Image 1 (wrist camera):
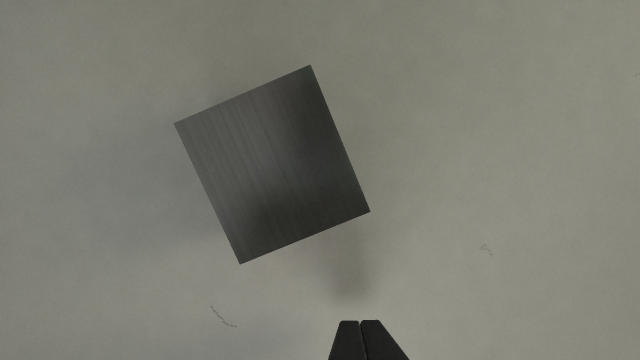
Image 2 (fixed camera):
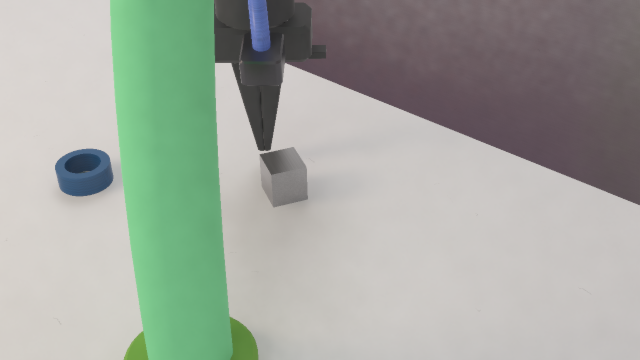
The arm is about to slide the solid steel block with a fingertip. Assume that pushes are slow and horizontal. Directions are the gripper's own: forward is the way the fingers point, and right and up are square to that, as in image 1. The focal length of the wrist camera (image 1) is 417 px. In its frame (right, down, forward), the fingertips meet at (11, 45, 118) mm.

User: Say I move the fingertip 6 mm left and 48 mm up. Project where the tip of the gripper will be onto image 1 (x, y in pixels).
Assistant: (333, 171)

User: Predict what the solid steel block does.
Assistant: It slides, and turns counterclockwise by about 25° (seen from above).

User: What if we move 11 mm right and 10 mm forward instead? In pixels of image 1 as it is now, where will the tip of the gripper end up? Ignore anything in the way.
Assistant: (392, 319)

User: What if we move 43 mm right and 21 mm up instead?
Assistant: (514, 263)

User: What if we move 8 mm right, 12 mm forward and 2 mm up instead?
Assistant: (382, 311)
